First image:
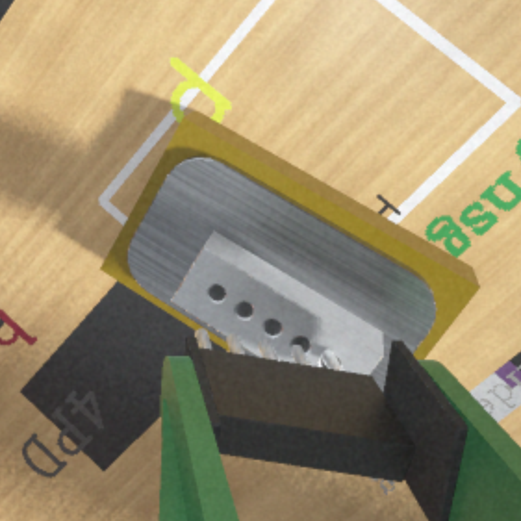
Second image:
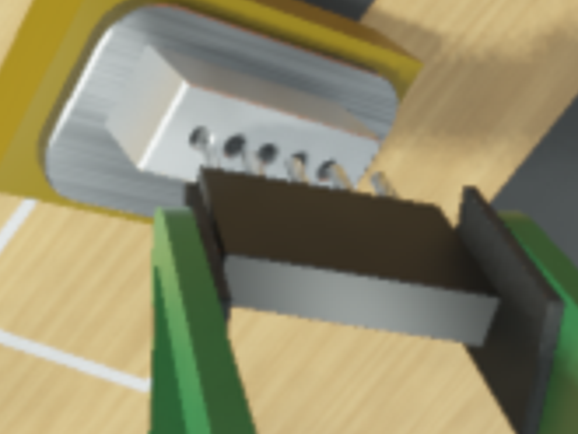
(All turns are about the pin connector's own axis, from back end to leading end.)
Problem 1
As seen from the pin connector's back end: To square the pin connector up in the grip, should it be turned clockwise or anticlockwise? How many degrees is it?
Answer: 10° anticlockwise

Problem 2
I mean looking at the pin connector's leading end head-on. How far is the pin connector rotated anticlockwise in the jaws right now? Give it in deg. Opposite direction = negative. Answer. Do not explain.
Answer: 10

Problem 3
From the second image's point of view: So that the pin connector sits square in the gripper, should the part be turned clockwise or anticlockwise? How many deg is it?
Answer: 10° anticlockwise
